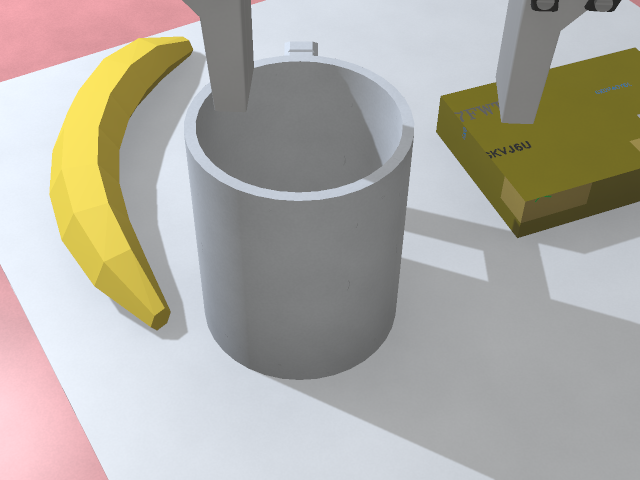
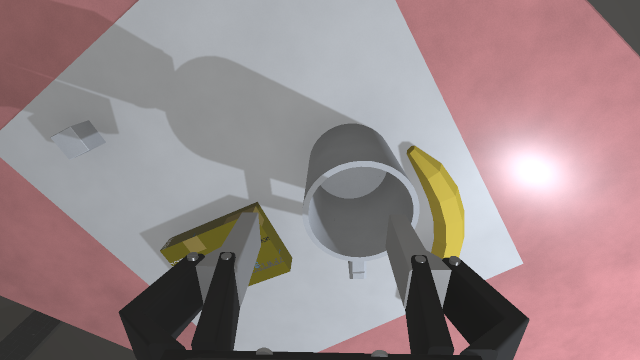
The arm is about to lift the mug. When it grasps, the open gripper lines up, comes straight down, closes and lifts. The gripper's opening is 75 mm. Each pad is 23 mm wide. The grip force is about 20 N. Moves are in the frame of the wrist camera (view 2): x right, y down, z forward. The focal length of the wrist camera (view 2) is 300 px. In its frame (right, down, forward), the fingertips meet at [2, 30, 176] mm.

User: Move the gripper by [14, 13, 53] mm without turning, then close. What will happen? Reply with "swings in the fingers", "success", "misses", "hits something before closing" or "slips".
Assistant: success
